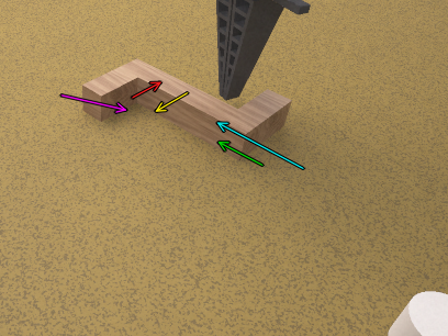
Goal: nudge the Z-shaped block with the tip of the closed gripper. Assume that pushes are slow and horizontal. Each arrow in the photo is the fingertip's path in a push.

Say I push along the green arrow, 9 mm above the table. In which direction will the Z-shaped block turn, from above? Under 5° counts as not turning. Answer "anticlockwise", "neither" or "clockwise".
neither
